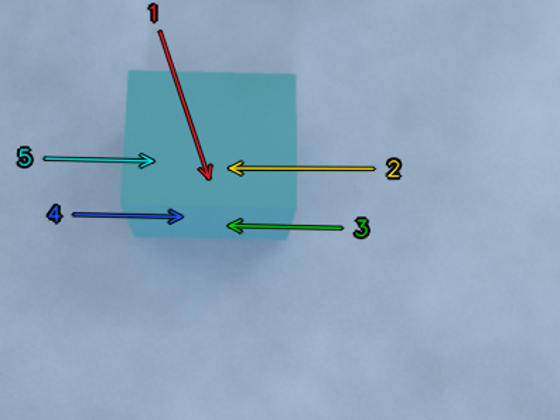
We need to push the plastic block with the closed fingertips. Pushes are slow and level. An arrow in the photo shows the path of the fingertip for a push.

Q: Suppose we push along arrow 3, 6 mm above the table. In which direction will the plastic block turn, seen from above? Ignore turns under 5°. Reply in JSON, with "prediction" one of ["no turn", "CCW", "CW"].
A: {"prediction": "CW"}
